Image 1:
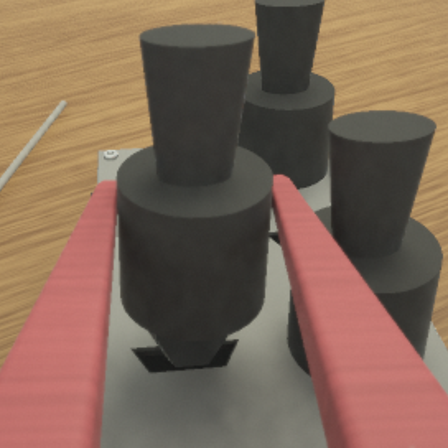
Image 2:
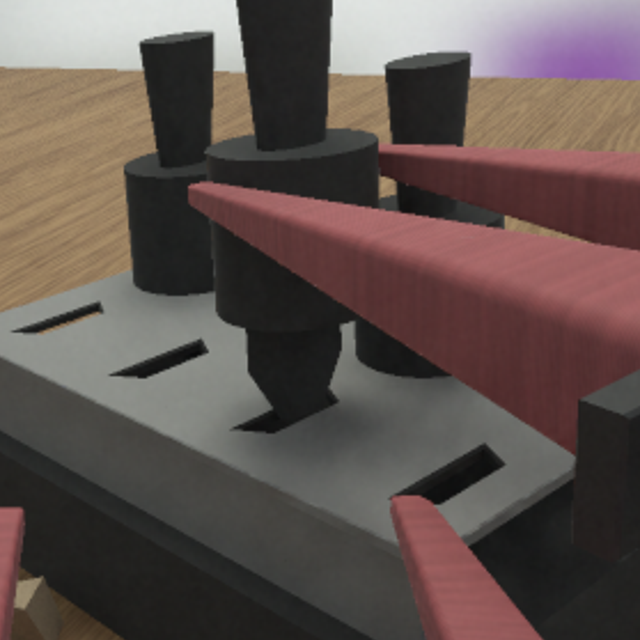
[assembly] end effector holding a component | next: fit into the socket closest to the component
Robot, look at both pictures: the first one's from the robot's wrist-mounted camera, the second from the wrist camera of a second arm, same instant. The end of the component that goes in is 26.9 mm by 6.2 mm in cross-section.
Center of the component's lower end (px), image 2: [303, 411]
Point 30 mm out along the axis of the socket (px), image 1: [184, 274]
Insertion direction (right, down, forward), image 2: [0.07, 0.94, 0.33]
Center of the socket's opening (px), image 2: [293, 411]
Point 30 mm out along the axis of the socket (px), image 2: [288, 285]
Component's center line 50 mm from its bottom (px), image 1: [194, 210]
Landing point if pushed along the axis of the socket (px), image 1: [191, 362]
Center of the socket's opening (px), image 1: [186, 356]
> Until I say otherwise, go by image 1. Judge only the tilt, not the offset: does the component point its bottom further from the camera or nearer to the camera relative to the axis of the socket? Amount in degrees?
Nearer, 3°
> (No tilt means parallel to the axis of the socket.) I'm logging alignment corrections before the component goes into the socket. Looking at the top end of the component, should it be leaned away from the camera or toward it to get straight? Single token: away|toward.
toward
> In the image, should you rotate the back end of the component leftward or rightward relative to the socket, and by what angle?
Leftward, 2°
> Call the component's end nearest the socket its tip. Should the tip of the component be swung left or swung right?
It should be swung right.
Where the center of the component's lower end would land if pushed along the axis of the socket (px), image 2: [304, 413]
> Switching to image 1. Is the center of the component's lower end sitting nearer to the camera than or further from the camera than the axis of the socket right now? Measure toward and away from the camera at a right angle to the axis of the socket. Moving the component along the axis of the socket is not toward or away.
Nearer
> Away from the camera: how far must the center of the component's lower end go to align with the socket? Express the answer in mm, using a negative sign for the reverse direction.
+2.1
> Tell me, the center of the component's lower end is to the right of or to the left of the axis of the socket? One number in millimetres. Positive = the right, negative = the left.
+1.3
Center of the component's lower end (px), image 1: [191, 361]
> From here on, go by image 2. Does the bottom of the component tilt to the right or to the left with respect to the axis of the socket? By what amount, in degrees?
Right, 1°
